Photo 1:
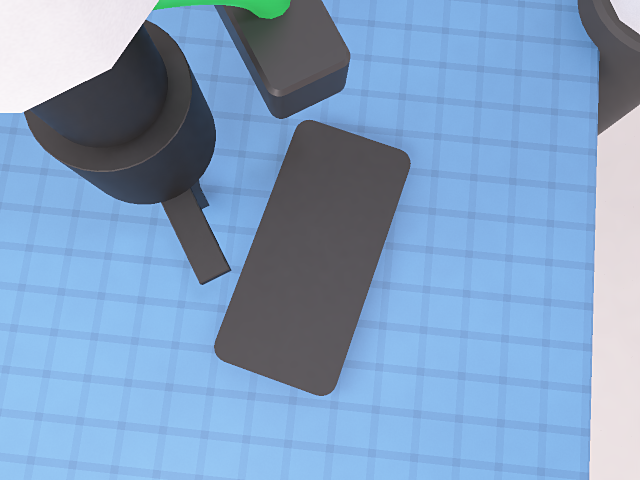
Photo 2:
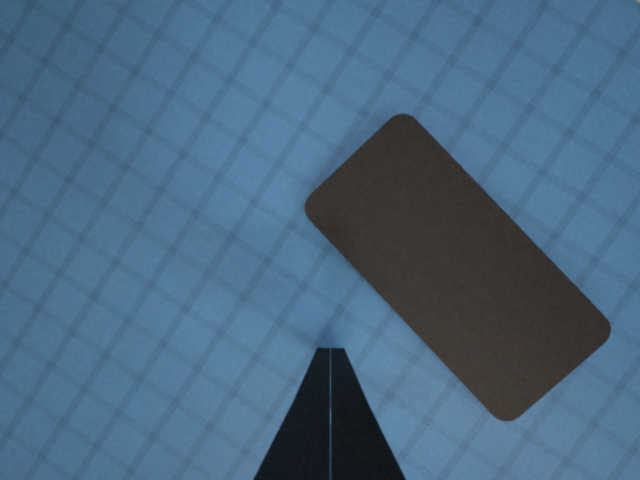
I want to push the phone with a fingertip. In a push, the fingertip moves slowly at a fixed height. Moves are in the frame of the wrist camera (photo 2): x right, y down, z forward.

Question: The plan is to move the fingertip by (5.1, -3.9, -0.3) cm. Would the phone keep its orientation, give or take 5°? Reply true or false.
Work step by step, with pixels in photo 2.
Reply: The push goes from (330, 354) to (433, 277).
In photo 2, it goes mostly right.
The center of mass is at (450, 266).
The push's line passes through the center of mass.
Pushing right, through the center of mass, slides it with almost no turn.
Answer: true

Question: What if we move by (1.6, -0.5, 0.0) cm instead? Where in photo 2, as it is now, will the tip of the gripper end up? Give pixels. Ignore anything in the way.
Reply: (362, 343)
